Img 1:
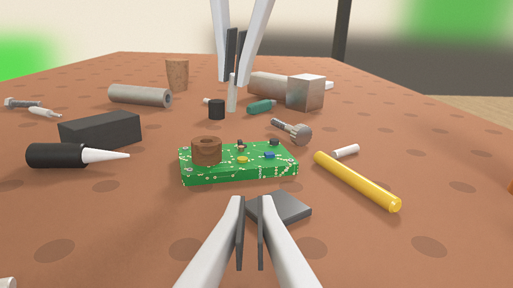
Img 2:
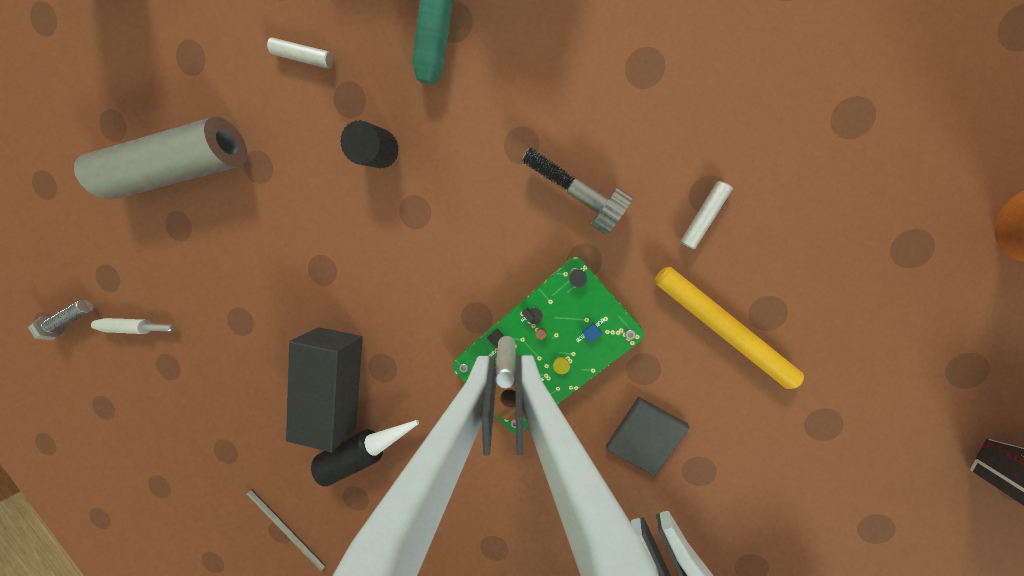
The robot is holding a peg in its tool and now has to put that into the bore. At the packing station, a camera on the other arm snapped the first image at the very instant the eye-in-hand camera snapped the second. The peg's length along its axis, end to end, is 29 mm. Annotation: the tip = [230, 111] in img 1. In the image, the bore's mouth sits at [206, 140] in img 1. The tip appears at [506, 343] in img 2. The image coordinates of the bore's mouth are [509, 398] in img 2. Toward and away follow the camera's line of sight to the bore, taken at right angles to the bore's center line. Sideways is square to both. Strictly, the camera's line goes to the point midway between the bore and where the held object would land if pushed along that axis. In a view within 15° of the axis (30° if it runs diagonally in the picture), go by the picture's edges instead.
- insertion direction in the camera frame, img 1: [-0.04, 0.93, 0.37]
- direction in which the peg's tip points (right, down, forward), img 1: [-0.12, 0.86, 0.49]
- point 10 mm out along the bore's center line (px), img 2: [506, 409]
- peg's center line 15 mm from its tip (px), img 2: [506, 360]
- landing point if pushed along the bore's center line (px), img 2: [512, 333]
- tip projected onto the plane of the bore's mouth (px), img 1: [230, 128]
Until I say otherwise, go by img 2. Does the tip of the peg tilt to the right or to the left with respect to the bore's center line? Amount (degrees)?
9° left
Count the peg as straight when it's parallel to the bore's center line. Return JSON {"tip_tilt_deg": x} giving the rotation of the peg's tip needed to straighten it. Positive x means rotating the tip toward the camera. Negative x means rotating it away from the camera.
{"tip_tilt_deg": -2}
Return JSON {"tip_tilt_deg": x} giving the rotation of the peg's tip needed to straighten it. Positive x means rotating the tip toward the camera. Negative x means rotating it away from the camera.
{"tip_tilt_deg": -2}
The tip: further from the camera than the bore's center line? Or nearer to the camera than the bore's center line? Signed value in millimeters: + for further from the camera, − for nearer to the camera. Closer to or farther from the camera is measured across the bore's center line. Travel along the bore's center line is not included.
-29.5
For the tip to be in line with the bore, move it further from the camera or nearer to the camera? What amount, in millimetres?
29.5 mm further
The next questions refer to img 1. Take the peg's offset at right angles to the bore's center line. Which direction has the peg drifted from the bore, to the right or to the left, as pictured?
It has drifted to the right.
